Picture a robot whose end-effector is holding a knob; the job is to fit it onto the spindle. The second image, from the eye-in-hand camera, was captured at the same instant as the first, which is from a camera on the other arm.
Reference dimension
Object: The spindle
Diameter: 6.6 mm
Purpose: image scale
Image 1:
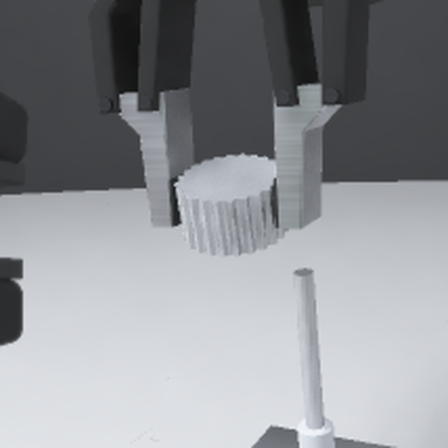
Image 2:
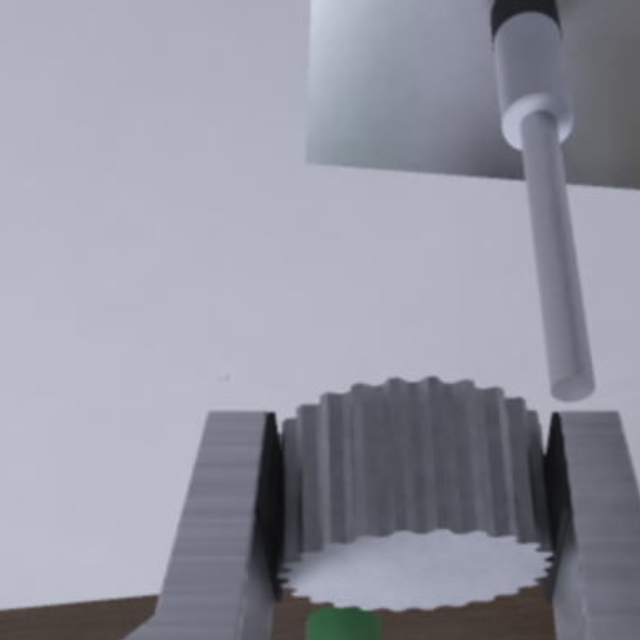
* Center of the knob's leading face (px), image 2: (409, 438)

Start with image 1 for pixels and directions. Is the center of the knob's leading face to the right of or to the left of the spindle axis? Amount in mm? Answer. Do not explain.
Left, 20.7 mm

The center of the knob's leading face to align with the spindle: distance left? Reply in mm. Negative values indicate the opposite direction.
-20.7
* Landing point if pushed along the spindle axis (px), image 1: (240, 262)

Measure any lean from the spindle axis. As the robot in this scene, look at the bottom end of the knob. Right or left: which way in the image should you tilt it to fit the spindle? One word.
left

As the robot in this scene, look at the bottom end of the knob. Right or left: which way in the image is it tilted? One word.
right
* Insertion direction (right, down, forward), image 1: [0.03, 0.91, 0.40]
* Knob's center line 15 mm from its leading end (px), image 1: (231, 189)
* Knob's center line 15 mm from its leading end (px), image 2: (415, 542)
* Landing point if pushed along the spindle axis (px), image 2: (407, 369)

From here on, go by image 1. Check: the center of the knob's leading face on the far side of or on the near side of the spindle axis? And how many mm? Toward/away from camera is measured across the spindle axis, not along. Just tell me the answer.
Far side, 13.9 mm

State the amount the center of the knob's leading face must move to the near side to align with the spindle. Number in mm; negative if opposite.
13.9
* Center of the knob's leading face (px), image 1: (236, 229)
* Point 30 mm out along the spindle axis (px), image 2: (597, 571)
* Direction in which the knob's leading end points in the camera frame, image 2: [-0.05, -0.93, 0.37]
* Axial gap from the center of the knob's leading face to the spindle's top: 11.8 mm
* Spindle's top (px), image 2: (573, 389)
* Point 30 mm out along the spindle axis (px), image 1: (297, 183)

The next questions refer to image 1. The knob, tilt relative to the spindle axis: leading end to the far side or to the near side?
Far side

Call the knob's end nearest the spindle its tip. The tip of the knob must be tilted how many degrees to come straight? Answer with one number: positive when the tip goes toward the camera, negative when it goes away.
+10°
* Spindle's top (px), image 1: (303, 272)

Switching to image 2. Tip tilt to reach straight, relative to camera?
10° away from the camera.

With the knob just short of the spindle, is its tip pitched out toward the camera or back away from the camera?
Out toward the camera
